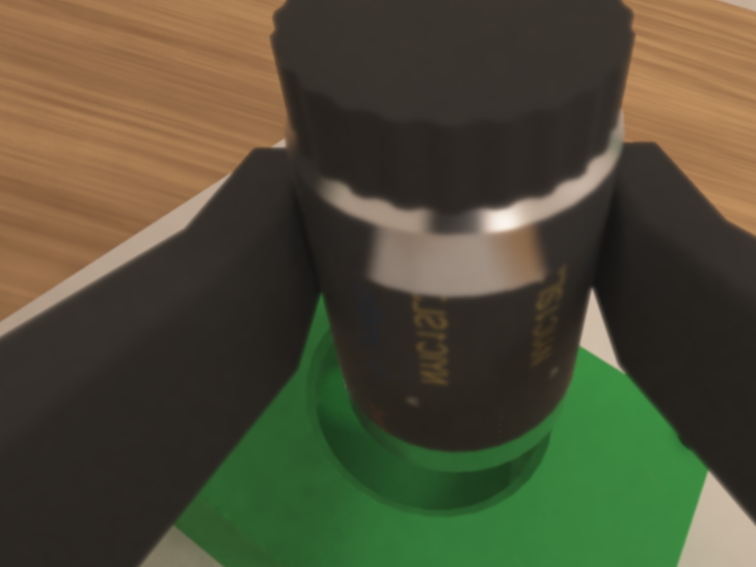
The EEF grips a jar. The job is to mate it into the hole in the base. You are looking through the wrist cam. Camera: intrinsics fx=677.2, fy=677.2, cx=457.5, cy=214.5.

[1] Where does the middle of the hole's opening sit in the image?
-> [433, 389]

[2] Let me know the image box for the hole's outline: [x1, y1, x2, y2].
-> [316, 296, 543, 505]

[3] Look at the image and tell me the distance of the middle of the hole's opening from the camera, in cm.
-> 14.6 cm

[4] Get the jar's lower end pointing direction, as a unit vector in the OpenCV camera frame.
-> [0.01, 0.70, 0.72]

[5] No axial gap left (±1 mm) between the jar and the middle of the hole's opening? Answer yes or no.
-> no

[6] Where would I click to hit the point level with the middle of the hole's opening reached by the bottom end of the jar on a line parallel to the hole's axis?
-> [445, 397]

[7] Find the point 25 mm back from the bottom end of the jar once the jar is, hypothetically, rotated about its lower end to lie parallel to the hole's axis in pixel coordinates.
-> [491, 287]

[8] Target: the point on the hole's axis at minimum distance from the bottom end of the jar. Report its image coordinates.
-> [445, 358]

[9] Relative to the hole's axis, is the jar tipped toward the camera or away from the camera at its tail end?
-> toward

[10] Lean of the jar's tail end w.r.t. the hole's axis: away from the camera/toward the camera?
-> toward

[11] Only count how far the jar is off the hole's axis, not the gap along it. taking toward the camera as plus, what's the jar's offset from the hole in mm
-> +0.8 mm

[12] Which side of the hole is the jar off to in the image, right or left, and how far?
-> Right, 2.9 mm

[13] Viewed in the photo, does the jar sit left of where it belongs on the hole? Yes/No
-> No

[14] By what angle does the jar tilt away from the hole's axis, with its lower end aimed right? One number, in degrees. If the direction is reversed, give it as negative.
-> 12

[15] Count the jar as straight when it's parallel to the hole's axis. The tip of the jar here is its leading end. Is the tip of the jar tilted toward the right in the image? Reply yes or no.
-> yes
